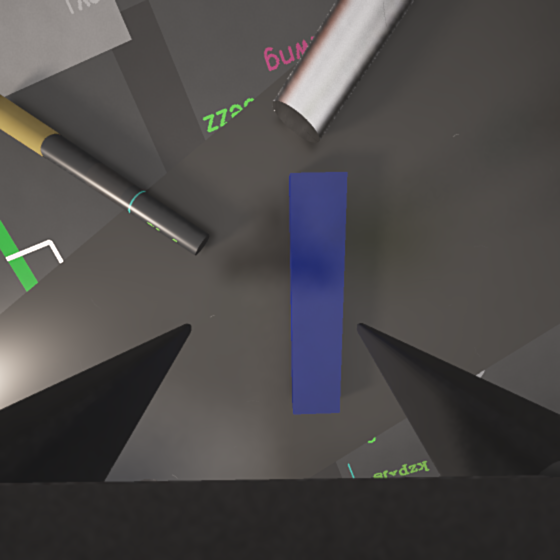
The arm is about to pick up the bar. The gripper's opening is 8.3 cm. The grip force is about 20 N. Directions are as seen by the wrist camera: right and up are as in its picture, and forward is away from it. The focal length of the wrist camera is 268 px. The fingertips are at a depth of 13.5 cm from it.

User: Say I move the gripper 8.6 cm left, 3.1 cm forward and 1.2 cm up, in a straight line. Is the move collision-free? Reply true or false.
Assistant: true

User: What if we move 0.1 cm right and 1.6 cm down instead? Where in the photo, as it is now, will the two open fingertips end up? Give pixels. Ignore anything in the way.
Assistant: (192, 360) and (358, 359)

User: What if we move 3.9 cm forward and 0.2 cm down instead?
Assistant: (211, 320) and (339, 320)

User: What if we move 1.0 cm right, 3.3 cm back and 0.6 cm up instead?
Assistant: (188, 327) and (408, 327)

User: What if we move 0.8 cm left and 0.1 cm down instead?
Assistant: (175, 329) and (340, 329)
